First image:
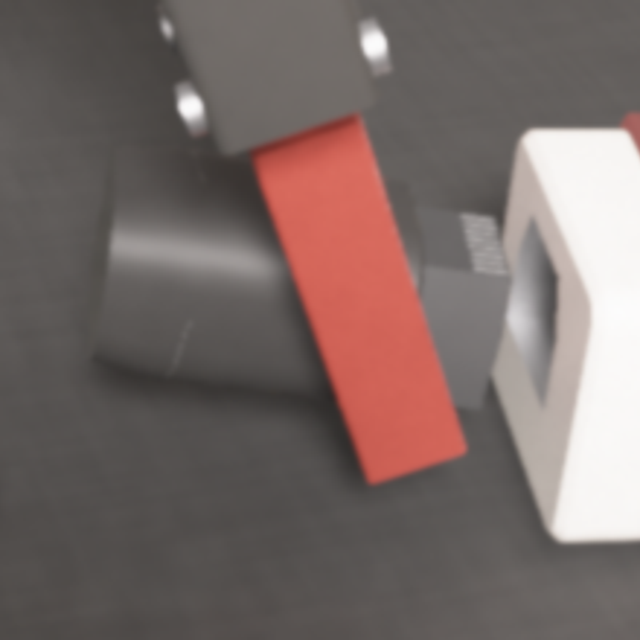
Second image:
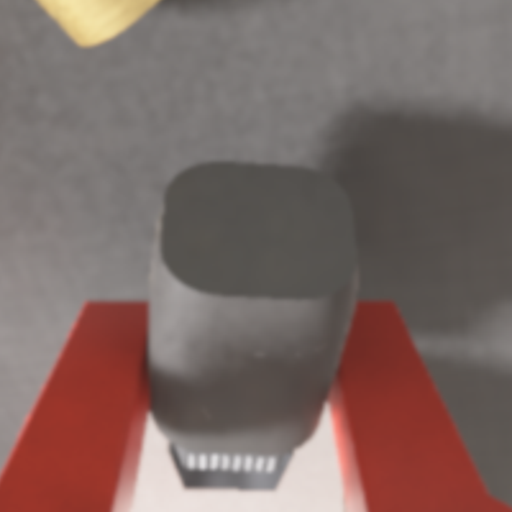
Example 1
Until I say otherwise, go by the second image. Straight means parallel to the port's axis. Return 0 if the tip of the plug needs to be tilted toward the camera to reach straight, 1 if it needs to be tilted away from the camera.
0

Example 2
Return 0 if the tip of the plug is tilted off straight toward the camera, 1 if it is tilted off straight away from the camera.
1

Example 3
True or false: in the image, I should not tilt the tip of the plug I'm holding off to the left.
True

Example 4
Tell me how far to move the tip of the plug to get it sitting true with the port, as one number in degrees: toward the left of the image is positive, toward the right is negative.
-4.4°
